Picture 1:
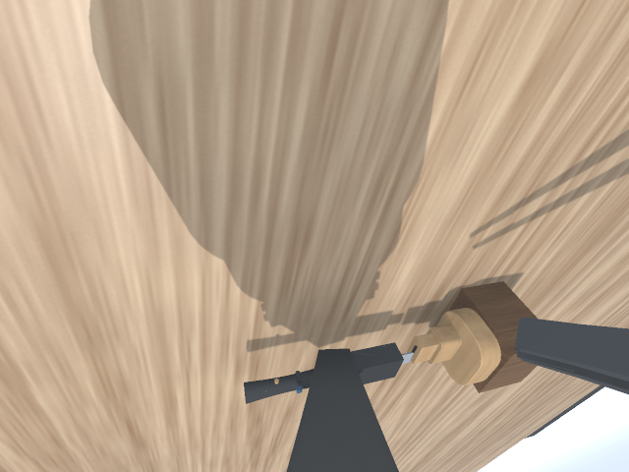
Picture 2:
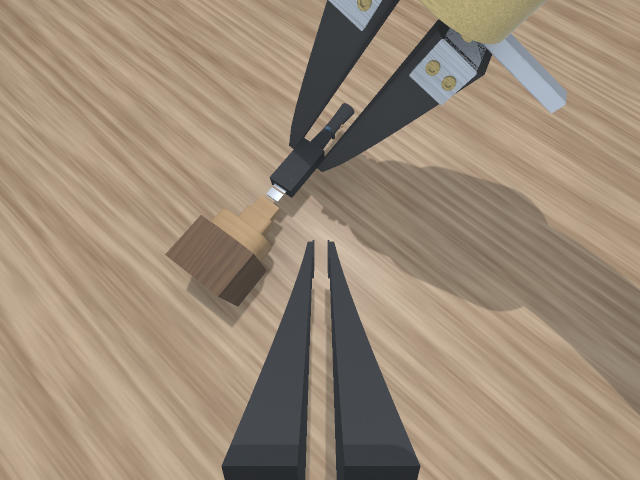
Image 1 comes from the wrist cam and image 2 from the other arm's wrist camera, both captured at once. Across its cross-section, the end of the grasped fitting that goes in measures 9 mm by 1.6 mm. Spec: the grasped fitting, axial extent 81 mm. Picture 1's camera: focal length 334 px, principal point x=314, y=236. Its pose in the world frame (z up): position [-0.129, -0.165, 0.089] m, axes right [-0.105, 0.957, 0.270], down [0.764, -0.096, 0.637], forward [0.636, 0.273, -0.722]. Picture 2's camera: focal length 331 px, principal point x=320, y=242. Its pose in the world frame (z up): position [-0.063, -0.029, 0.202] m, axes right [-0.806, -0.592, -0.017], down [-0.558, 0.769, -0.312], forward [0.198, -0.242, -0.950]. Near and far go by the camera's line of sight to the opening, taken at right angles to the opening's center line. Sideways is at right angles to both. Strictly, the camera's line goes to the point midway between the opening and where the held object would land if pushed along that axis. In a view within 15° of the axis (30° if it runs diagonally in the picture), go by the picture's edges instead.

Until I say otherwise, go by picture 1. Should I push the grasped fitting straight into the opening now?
Not yet. Shift the grasped fitting 2.5 mm toward the top of the picture. Then slide it straight in.

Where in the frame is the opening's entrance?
x=413, y=350

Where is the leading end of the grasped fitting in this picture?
x=410, y=356

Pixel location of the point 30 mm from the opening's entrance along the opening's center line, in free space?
x=358, y=362

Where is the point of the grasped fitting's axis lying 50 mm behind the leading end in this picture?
x=313, y=377

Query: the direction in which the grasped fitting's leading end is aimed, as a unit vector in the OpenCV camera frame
[0.96, -0.10, 0.27]

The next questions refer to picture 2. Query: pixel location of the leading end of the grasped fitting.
x=272, y=198

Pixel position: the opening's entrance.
x=271, y=203

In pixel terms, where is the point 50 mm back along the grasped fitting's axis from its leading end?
x=320, y=140

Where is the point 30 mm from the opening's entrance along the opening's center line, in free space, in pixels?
x=300, y=168

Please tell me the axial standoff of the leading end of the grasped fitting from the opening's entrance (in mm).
2.7 mm

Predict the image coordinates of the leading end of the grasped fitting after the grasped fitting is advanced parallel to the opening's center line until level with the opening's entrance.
x=269, y=201

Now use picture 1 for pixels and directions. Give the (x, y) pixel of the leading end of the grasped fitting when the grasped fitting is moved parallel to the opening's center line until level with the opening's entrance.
x=415, y=355
